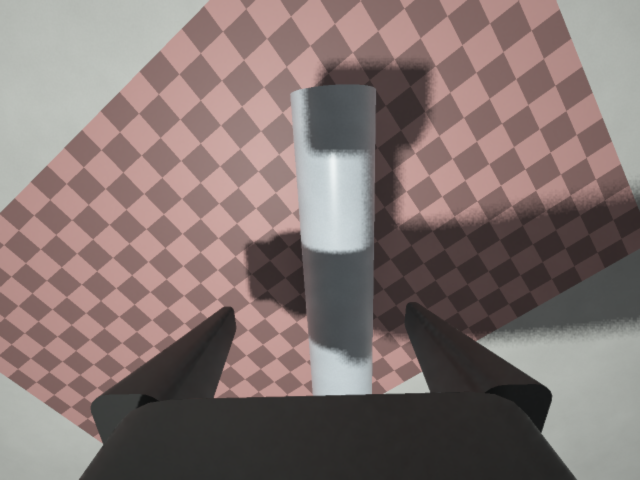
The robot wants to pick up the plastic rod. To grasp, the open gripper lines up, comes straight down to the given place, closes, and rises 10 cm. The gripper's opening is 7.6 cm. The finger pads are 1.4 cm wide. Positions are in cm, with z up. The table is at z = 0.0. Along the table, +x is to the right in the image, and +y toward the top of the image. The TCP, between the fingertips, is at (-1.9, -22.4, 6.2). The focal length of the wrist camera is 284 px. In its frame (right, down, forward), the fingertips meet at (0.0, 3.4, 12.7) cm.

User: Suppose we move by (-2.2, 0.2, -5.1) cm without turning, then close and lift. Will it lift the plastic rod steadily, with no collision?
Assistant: No.

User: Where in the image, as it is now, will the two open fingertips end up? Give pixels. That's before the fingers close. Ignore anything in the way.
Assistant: (220, 268) and (344, 265)

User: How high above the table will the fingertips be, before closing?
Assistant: 1.1 cm

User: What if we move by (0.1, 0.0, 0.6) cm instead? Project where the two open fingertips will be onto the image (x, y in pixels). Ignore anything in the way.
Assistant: (233, 326) and (410, 322)

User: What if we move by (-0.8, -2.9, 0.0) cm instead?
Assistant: (225, 371) and (383, 367)
